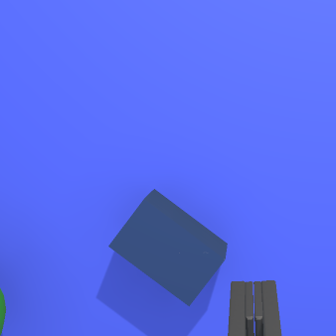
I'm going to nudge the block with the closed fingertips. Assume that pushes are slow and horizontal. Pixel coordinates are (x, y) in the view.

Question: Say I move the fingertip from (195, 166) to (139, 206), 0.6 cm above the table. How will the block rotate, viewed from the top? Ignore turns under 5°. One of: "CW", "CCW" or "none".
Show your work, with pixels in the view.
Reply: In the view, it goes mostly left.
The center of mass is at (170, 244).
The push's line passes above the center of mass.
Pushing left, above the center of mass, turns it counterclockwise.
Answer: CCW
